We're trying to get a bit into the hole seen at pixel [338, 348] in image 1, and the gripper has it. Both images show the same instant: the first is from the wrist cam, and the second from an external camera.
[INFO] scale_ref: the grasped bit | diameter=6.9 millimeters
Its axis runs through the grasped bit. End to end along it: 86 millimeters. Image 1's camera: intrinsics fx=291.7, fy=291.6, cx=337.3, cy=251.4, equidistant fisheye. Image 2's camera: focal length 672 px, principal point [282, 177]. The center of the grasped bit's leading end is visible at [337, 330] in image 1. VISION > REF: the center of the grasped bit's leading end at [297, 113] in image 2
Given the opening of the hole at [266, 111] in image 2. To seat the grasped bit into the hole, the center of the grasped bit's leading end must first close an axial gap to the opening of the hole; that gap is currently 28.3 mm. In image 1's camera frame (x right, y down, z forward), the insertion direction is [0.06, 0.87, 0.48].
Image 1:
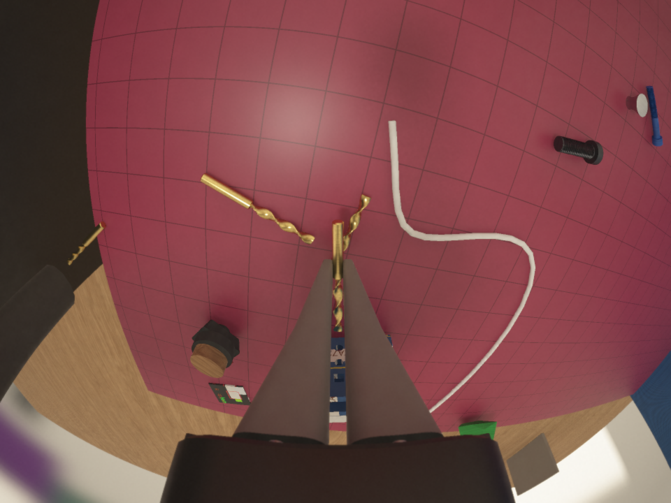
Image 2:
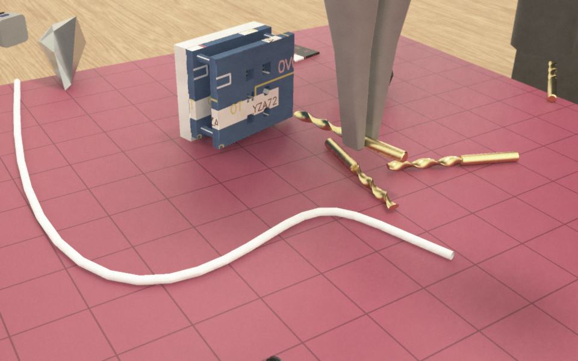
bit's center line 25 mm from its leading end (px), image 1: [337, 304]
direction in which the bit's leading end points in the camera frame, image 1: [0.00, 0.87, 0.49]
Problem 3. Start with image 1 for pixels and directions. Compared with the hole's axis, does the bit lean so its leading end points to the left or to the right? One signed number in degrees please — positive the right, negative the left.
-3
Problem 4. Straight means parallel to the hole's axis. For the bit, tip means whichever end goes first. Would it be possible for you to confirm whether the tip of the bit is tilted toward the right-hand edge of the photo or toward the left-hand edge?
It is tilted toward the left-hand edge.
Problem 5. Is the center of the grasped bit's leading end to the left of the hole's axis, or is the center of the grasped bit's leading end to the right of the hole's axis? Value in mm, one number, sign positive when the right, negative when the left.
0.4
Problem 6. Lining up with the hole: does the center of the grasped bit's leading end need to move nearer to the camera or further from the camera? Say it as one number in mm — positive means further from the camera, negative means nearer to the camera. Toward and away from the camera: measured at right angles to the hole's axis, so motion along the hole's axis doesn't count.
7.9
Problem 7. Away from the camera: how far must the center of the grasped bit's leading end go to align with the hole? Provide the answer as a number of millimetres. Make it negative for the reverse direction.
7.9
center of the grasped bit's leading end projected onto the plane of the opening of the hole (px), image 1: [340, 355]
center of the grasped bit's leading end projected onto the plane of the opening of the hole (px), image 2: [265, 101]
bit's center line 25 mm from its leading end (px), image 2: [325, 125]
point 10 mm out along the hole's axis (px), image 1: [338, 339]
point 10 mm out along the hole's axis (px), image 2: [277, 116]
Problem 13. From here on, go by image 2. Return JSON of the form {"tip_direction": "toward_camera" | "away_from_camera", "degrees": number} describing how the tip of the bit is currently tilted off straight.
{"tip_direction": "away_from_camera", "degrees": 3}
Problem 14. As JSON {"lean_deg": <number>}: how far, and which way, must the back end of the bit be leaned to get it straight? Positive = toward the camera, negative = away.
{"lean_deg": -3}
